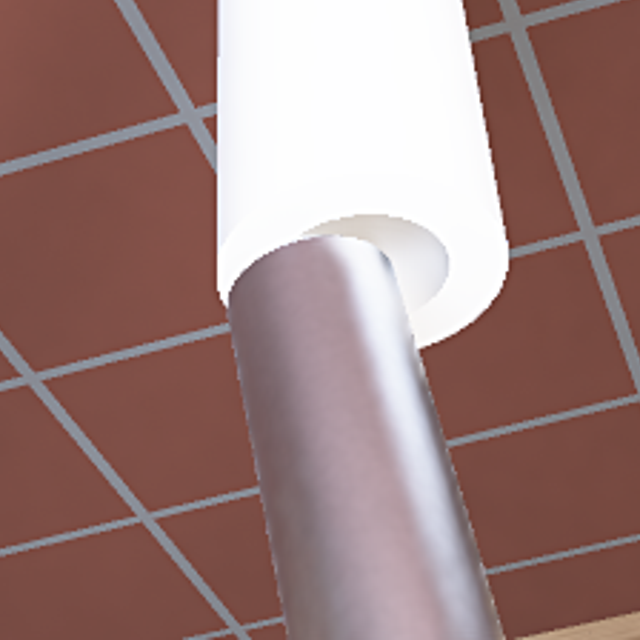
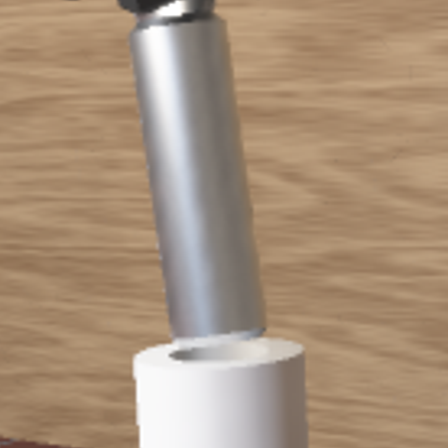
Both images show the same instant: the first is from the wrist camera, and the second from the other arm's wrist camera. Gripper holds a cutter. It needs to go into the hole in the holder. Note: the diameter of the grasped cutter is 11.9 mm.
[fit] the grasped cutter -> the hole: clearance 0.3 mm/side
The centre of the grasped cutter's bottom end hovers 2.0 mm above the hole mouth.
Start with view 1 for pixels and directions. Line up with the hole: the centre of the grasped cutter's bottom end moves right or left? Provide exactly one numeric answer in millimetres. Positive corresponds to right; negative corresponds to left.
3.9

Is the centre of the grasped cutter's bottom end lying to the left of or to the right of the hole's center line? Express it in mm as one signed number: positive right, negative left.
-3.9
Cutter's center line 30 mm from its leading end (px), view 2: (186, 93)
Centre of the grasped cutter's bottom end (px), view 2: (221, 342)
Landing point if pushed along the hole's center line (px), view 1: (307, 257)
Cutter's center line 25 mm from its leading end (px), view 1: (391, 623)
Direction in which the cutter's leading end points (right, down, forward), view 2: [0.14, 0.98, 0.13]
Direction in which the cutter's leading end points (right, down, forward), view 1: [-0.22, -0.61, 0.76]

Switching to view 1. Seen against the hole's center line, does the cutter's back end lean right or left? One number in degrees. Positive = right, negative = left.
8.5
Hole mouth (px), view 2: (219, 352)
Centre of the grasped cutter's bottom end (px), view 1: (308, 280)
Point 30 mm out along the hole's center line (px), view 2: (204, 106)

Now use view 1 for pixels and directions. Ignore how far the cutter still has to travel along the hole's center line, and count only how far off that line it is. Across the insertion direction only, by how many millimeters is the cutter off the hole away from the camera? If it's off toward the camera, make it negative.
-2.0 mm
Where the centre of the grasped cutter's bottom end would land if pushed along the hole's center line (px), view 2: (222, 358)
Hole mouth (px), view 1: (363, 271)
